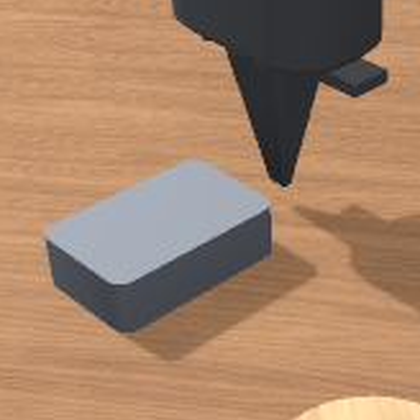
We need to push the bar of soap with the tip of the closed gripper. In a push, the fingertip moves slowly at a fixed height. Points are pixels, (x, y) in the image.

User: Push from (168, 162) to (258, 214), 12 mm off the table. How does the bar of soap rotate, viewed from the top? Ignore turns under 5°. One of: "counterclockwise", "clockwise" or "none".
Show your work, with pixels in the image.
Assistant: In the image, it goes mostly right.
The center of mass is at (161, 241).
The push's line passes above the center of mass.
Pushing right, above the center of mass, turns it clockwise.
Answer: clockwise
